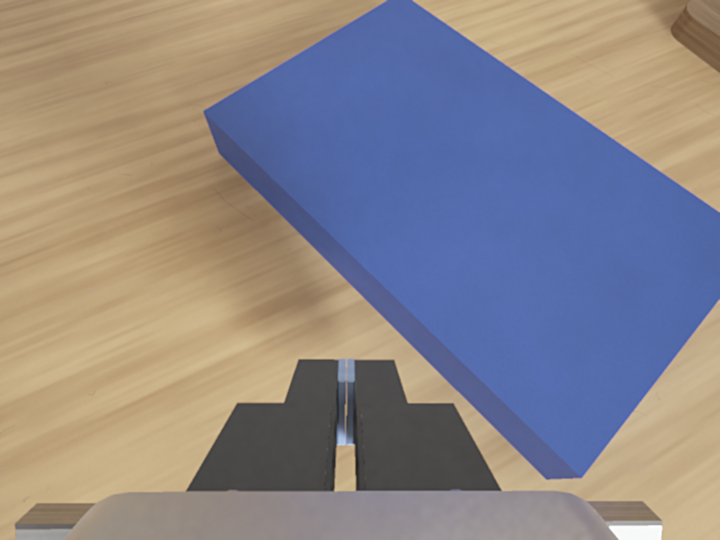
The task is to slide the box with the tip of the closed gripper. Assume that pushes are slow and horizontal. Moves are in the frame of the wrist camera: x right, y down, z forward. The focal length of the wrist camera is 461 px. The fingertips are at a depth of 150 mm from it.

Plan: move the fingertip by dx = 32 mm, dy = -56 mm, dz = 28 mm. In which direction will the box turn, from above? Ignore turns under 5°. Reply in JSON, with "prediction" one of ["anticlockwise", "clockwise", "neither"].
{"prediction": "neither"}

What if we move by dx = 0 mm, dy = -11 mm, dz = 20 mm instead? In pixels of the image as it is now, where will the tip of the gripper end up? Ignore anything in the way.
[347, 342]
